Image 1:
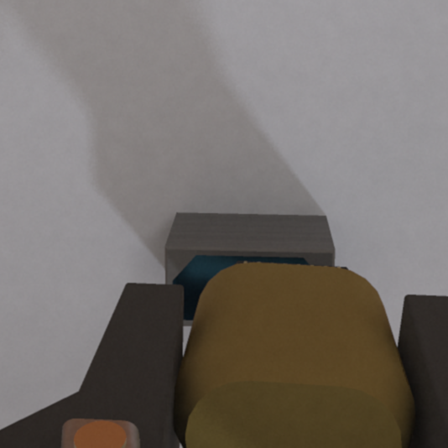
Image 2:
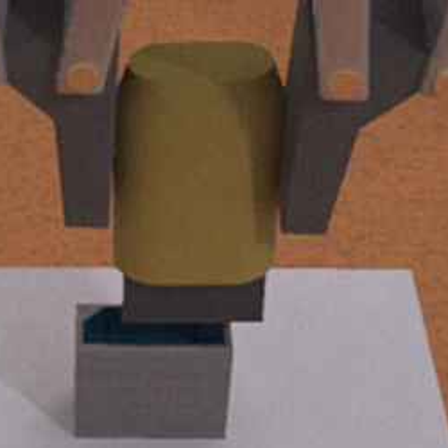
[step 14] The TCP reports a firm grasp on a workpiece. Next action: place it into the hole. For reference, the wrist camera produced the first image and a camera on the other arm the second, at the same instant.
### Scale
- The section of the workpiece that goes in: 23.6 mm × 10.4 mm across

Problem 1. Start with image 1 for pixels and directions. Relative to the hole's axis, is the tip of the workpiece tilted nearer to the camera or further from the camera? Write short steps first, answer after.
If it were straight, the workpiece would be seen about 21° from end-on
It's seen about 20° from end-on
Its rear end leans 21 - 20 = 1° nearer to the camera, so its tip points further from the camera
So: further
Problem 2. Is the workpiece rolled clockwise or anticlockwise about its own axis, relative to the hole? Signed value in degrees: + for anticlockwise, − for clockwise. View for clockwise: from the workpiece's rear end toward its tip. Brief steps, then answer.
Across its tip, its midline runs from x=213, y=291 to x=367, y=299
Matched to the hole, that would run from x=213, y=292 to x=367, y=298
So it's rolled about 1° clockwise
So: -1
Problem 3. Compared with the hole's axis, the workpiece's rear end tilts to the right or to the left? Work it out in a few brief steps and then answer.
Tip at x=290, y=295
30 mm back along its center line: x=291, y=379
If it were straight, that would be at x=298, y=386
The difference has a component of 6.5 px to the left
At about 8.31 px/mm, that's 6.5 / 8.31 = 0.8 mm
Its rear end leans asin(0.8 / 30) = 2° that way, so its tip points to the right
So: left
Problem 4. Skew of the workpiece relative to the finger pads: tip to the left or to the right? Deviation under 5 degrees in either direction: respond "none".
none
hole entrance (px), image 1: x=248, y=289
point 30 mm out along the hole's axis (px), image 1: x=245, y=375
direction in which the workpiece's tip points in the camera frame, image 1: [0.07, -0.24, 0.97]
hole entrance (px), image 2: x=153, y=325
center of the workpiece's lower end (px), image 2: x=191, y=306
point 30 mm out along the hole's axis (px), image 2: x=161, y=174
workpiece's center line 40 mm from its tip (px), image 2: x=199, y=92
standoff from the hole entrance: 3.7 mm
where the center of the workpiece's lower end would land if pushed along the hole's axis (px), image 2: x=190, y=323
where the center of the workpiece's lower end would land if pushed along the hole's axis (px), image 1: x=289, y=286
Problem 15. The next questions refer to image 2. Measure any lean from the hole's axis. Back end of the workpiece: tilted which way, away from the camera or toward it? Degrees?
Away from the camera, 2°
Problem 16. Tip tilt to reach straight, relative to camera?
2° away from the camera.
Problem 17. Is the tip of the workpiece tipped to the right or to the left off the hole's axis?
right
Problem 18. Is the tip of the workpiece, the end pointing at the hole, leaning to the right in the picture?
Yes
